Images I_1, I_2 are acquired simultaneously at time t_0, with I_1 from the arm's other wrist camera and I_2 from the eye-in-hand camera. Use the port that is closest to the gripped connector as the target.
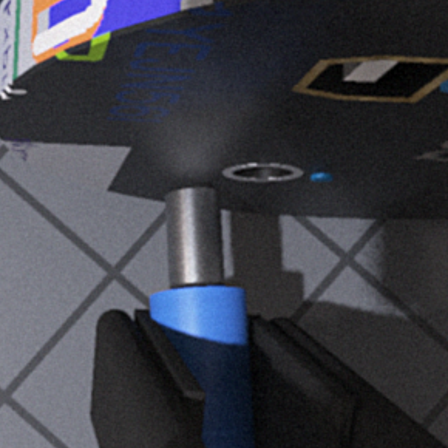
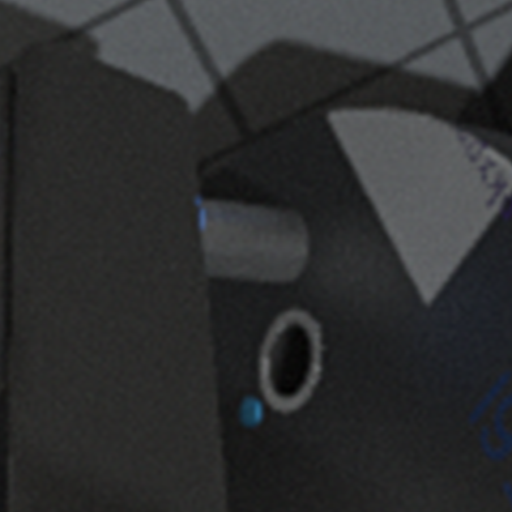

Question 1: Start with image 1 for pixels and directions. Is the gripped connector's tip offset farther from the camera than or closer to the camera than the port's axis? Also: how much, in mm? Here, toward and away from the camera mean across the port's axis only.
5.1 mm farther
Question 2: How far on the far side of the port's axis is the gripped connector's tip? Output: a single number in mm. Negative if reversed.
5.1
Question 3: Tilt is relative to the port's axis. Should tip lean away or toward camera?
toward
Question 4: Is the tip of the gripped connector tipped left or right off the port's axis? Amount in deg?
5 degrees left
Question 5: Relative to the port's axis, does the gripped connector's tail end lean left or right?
right
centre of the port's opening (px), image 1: [262, 172]
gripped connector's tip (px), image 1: [192, 186]
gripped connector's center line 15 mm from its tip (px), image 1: [199, 334]
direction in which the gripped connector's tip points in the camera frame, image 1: [-0.03, -0.99, 0.10]
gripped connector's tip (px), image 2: [295, 246]
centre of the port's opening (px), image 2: [290, 360]
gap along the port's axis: 0.3 mm
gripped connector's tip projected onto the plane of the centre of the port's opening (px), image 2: [299, 247]
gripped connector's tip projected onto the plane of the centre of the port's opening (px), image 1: [192, 183]
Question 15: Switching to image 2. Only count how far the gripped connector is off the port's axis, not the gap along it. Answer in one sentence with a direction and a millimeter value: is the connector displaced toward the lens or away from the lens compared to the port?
It is displaced 1.5 mm away from the lens.
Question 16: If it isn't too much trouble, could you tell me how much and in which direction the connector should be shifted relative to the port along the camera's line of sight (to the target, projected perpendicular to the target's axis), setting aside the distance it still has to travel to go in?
1.5 mm toward the camera
